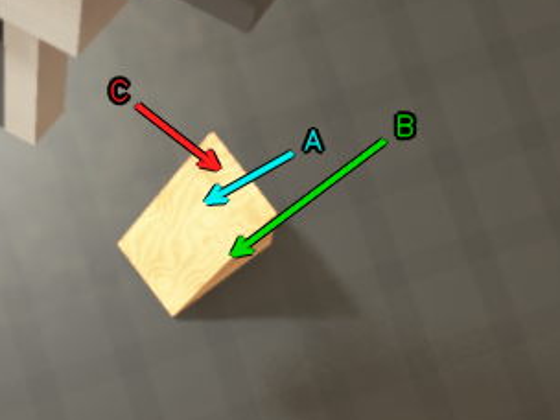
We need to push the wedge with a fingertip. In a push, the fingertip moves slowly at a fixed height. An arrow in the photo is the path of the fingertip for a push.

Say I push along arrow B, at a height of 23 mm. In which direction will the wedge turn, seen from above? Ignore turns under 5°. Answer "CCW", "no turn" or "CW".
CW
